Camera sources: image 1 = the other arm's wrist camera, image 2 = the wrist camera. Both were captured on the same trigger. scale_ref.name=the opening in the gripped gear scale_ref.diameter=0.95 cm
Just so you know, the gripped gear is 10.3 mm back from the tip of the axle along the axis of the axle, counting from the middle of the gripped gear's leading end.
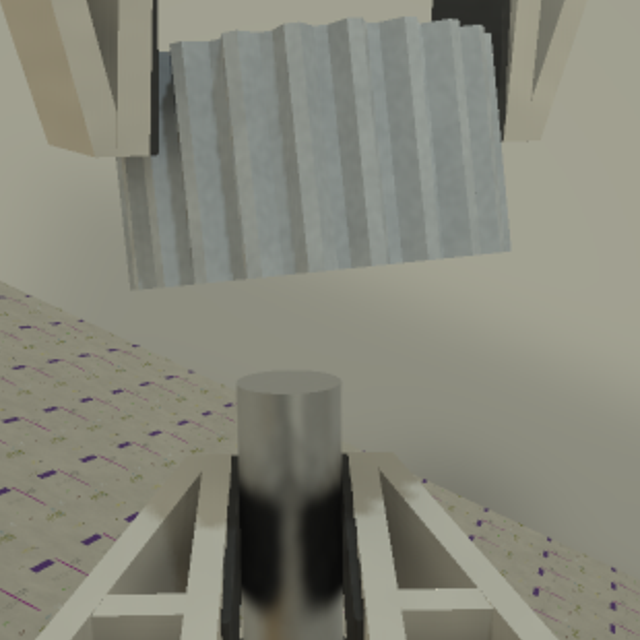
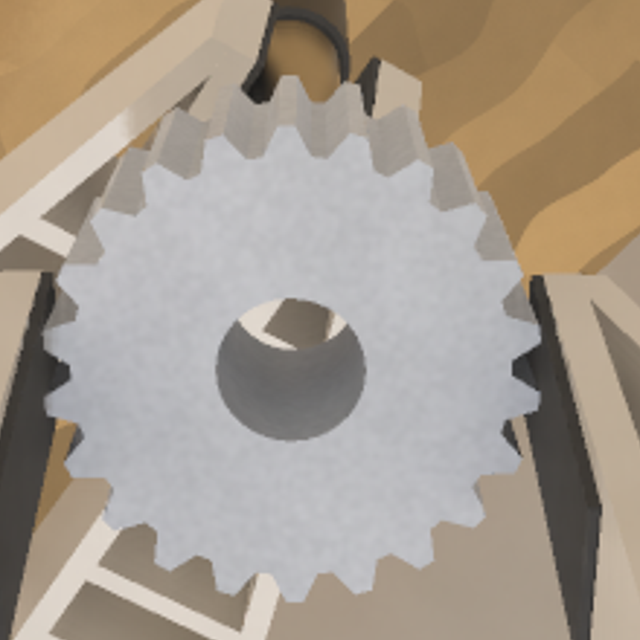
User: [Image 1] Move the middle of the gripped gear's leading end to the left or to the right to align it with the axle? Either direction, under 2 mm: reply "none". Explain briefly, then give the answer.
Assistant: Leading end at (320, 270), axle at (288, 381)
Gap along the axis ≈ 10.3 mm
Pushed straight on, it lands at (321, 391)
Its miss has a component of 32.8 px to the right
Scale that way ≈ 11.52 px/mm
Offset = 32.8 / 11.52 = 2.8 mm
Final answer: Left
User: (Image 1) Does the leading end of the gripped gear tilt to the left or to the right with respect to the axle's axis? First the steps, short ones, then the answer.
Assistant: Leading end at (320, 270)
10 mm back along its center line: (308, 151)
If it were straight, that would be at (318, 150)
The difference has a component of 10.7 px to the left
At about 12.08 px/mm, that's 10.7 / 12.08 = 0.9 mm
Its tail end leans asin(0.9 / 10) = 5° that way, so its leading end points to the right
Final answer: Right
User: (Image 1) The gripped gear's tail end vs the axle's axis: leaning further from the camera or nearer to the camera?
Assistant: Further
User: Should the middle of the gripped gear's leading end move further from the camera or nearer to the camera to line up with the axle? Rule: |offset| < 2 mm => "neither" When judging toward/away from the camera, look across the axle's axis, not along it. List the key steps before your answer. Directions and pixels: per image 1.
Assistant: Image 1: leading end at (320, 270), axle at (288, 381)
Image 2: leading end at (293, 287), axle at (286, 174)
Let g be the gap along the axis, d the offset away from image 1's camera, and s the offset to the right in image 1
s ≈ 2.8 mm
In image 1 it looks 9.2 mm out along the axis: 0.97 g + 0.23 d = 9.2
In image 2 it looks 8.3 mm out along the axis: 0.39 g - 0.8 d + 0.45 s = 8.3
Solving: g = 10.4 mm, d = -3.7 mm
Final answer: Further
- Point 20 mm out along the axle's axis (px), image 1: (284, 153)
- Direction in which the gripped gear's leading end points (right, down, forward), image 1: [0.10, 0.99, 0.05]
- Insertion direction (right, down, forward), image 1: [0.02, 0.98, 0.19]
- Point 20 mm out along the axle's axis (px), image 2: (284, 290)
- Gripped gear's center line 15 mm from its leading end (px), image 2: (291, 356)
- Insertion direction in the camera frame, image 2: [0.02, -0.34, 0.94]
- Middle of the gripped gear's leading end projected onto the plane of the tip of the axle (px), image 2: (293, 228)
